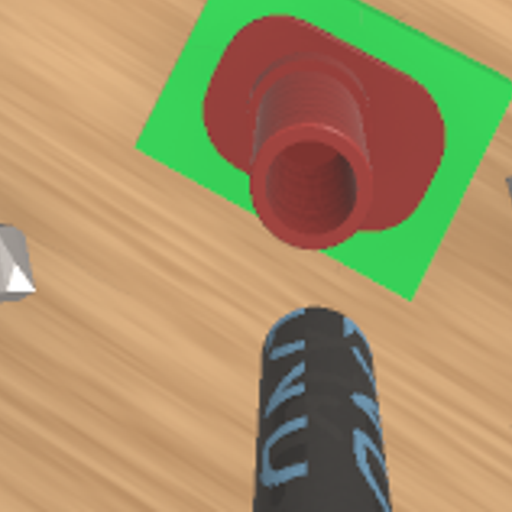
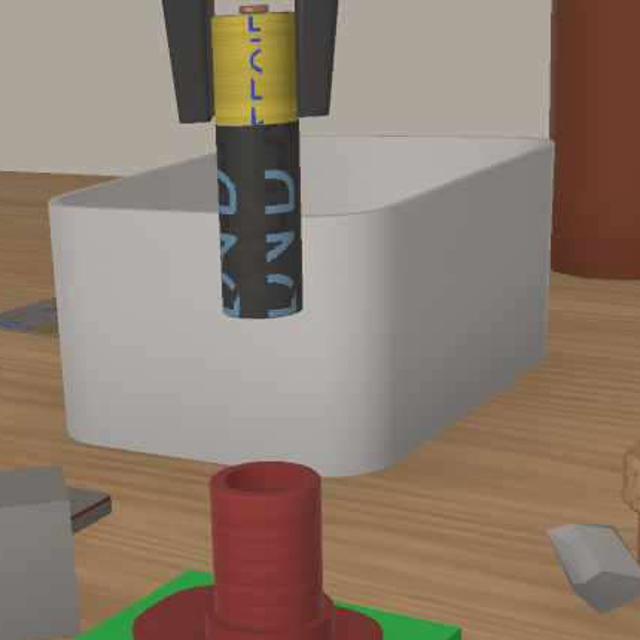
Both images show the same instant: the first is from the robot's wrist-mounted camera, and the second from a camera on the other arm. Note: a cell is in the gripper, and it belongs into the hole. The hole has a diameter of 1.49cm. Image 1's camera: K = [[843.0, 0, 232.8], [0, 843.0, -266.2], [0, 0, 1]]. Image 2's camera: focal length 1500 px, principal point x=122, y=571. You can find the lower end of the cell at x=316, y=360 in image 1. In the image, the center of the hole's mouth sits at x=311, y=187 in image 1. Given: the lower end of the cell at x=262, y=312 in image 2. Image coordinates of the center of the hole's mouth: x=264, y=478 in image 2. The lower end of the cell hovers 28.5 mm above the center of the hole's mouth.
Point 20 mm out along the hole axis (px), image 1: x=313, y=257
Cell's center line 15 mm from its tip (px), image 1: x=320, y=459
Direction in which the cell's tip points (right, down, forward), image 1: [0.07, 0.01, 1.00]
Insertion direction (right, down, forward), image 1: [0.07, 0.05, 1.00]
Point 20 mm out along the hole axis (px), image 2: x=261, y=370
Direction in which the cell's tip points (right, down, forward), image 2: [0.06, 0.94, 0.35]
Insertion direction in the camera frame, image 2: [0.07, 0.92, 0.38]
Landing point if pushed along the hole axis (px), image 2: x=267, y=463
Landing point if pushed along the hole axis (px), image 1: x=312, y=239
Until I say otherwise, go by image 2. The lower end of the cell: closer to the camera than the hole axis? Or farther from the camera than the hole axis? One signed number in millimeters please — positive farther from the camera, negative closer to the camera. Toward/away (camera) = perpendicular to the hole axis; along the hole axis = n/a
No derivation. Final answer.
+8.2
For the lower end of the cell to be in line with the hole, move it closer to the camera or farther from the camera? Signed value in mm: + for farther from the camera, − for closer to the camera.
-8.2
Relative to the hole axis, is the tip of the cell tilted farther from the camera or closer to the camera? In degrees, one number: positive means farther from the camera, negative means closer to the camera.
-2
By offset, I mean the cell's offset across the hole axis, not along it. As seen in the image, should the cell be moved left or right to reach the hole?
Left
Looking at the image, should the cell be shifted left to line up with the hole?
Yes
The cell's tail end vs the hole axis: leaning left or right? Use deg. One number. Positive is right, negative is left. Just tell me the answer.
0
